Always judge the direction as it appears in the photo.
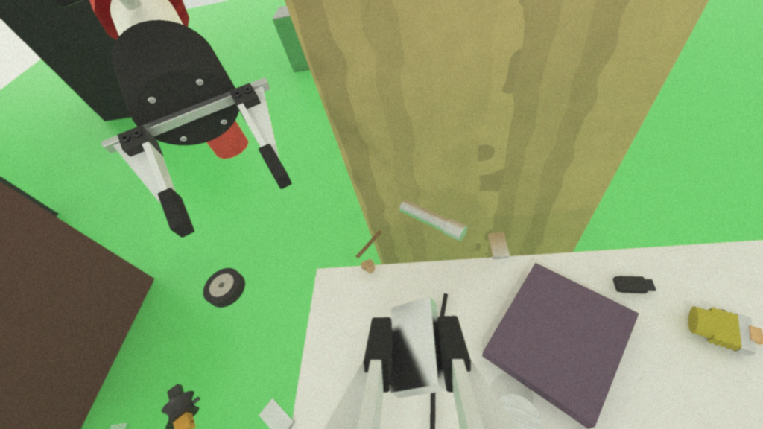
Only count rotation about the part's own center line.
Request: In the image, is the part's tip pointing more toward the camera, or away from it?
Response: away
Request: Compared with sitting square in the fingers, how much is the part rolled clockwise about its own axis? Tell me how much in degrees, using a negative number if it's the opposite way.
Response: -26
